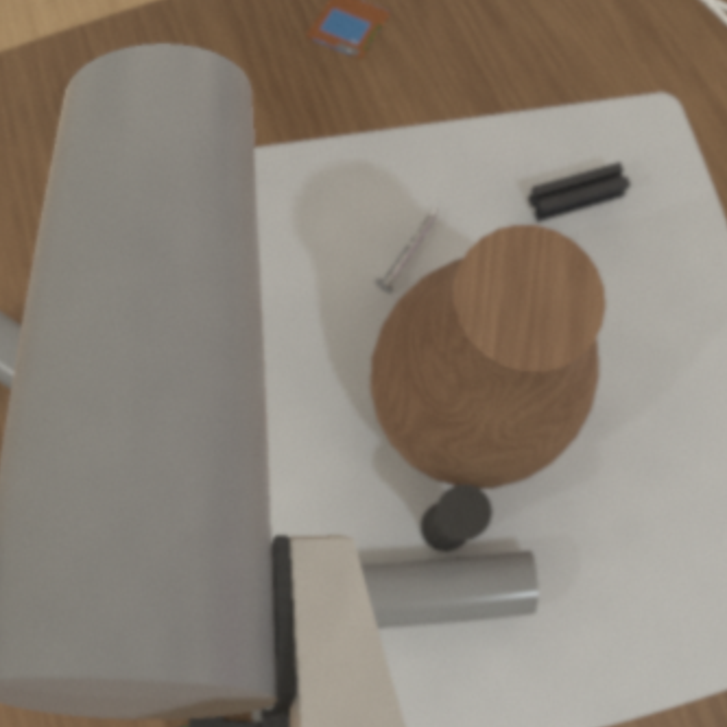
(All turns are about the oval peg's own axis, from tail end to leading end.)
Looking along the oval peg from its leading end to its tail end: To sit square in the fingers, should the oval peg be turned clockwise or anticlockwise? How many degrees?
Anticlockwise, 6°

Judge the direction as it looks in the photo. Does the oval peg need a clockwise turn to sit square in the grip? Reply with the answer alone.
Yes
